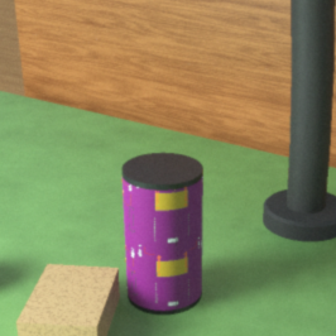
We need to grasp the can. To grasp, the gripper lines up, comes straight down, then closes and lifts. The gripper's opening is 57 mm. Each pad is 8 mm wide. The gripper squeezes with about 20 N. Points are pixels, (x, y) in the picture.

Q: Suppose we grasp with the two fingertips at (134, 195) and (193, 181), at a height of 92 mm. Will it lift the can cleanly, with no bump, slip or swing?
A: No.
